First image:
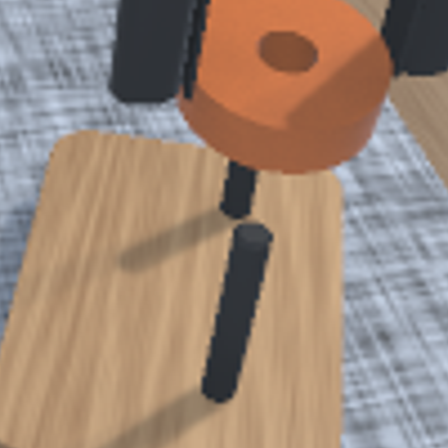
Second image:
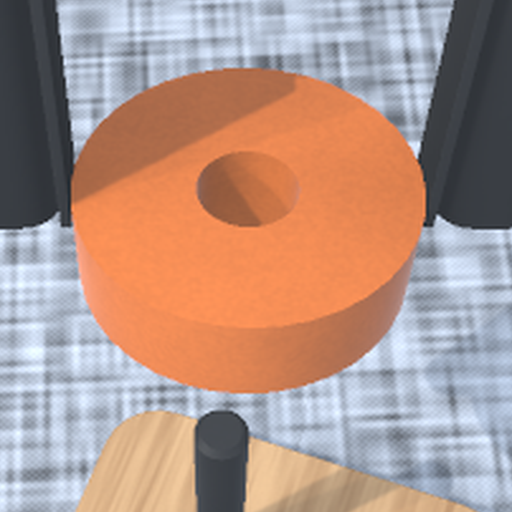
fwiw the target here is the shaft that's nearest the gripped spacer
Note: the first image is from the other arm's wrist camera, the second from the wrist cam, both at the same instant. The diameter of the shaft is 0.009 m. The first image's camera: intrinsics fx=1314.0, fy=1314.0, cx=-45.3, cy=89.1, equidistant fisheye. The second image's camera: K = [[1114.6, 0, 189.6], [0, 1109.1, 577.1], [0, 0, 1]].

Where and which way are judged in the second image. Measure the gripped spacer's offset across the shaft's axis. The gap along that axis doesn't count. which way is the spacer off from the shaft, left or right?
right
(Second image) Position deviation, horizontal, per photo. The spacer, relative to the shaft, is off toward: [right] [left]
Right
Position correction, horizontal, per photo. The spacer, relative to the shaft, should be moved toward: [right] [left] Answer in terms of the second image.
Left
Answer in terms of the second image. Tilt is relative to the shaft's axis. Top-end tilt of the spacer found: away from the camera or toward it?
The top end is tilted 7° away from the camera.
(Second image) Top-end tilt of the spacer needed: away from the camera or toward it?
The top end needs tilting 7° toward the camera.
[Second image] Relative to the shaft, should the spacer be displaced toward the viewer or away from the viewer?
Toward the viewer
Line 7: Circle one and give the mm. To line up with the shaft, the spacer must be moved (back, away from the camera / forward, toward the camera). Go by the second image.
Forward, toward the camera, 3.2 mm
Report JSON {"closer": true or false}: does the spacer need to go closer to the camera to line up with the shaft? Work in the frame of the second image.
{"closer": true}
